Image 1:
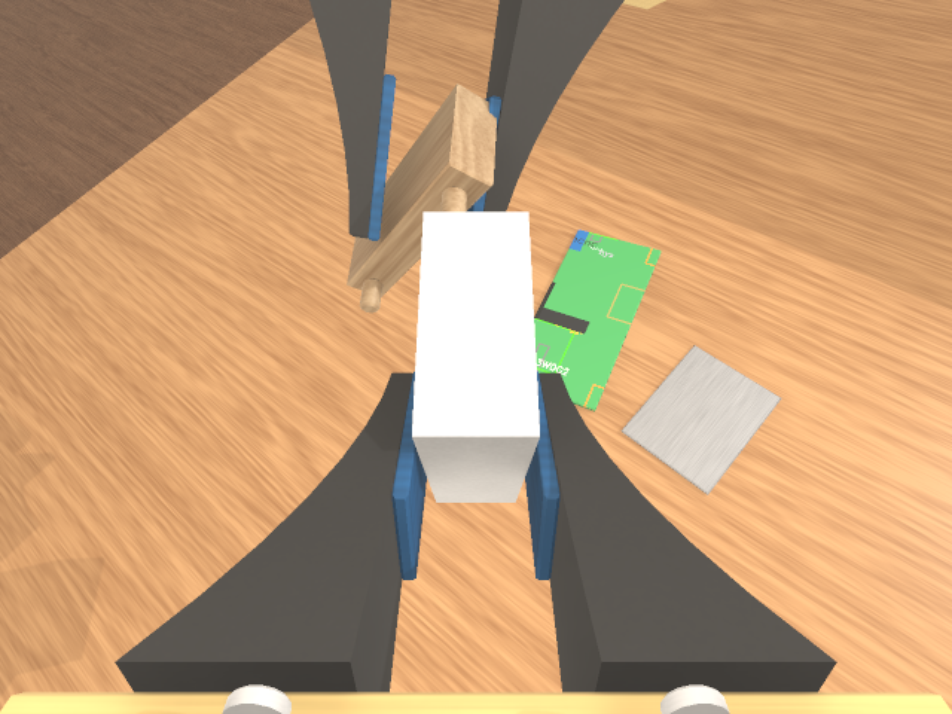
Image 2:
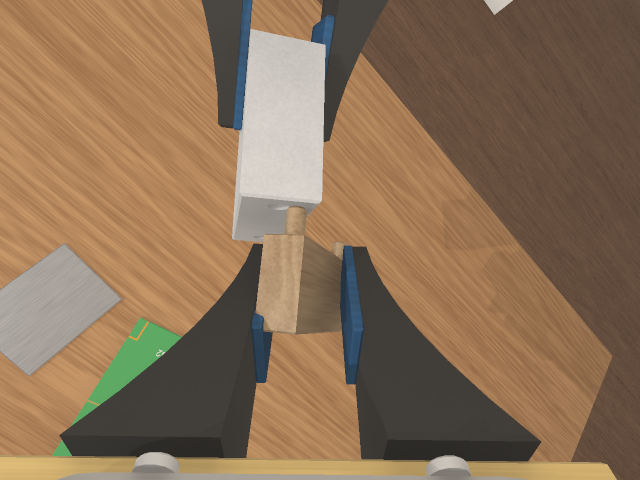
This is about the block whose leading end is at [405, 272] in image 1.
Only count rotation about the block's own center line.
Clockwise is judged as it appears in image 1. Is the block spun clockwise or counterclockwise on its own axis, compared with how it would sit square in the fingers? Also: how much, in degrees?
Clockwise, 20°
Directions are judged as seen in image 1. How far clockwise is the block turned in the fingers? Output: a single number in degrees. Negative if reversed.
+20
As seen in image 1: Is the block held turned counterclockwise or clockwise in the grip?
Clockwise
